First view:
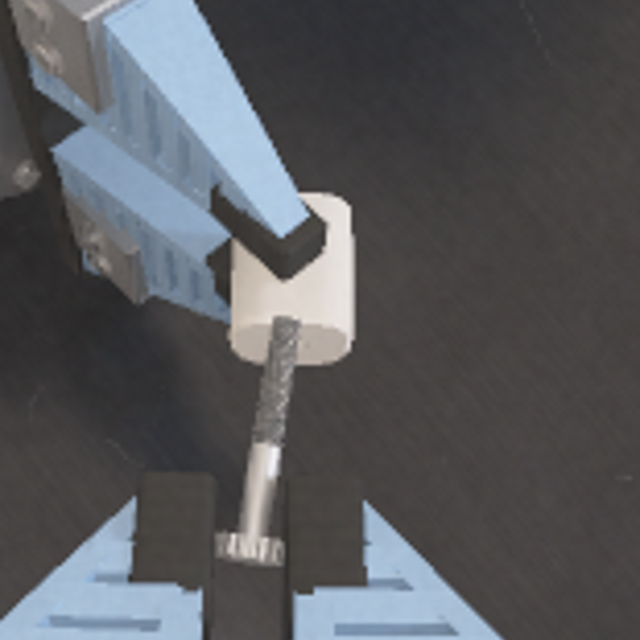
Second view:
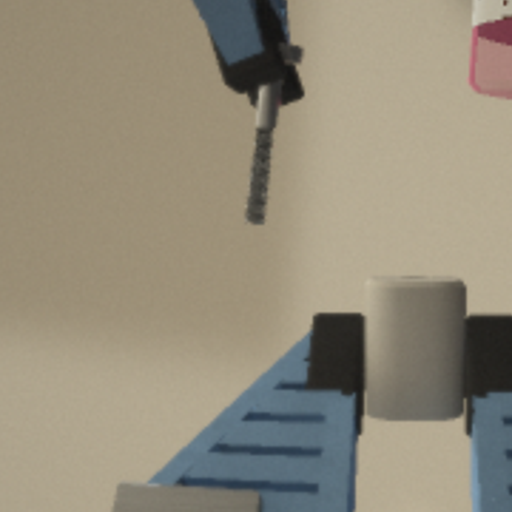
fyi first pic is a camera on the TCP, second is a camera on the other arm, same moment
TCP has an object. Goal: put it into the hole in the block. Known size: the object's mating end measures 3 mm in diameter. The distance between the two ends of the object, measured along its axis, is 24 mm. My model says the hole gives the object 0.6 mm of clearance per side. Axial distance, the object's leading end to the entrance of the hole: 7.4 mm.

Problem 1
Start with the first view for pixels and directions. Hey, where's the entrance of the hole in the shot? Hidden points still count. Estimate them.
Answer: x=291, y=345
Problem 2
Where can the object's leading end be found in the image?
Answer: x=287, y=319
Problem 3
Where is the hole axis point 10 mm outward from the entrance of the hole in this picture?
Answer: x=290, y=422
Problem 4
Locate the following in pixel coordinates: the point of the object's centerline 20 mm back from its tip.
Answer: x=255, y=516
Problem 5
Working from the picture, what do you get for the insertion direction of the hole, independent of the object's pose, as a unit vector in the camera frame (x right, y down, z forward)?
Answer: [0.01, -0.96, 0.29]
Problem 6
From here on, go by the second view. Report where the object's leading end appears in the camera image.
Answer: x=254, y=223
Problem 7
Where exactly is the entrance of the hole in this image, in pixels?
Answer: x=417, y=278
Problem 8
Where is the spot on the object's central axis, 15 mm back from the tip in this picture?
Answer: x=267, y=112
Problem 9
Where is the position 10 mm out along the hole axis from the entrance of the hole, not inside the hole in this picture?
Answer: x=418, y=204
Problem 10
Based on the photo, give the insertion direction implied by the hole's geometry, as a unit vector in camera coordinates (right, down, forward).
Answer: [-0.01, 0.99, 0.11]
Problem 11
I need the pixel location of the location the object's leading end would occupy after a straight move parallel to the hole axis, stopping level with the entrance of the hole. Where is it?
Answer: x=254, y=277
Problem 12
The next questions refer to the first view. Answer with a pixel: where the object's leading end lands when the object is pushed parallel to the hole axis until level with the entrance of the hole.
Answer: x=288, y=255
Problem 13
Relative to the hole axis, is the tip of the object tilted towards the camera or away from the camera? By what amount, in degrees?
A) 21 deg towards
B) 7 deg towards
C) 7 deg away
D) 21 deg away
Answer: B
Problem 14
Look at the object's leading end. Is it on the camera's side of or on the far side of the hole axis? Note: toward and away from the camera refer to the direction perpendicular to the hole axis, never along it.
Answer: camera's side
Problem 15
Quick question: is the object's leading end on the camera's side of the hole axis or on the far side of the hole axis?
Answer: camera's side
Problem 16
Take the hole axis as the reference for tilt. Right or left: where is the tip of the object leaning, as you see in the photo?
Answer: right
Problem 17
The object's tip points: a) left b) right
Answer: b
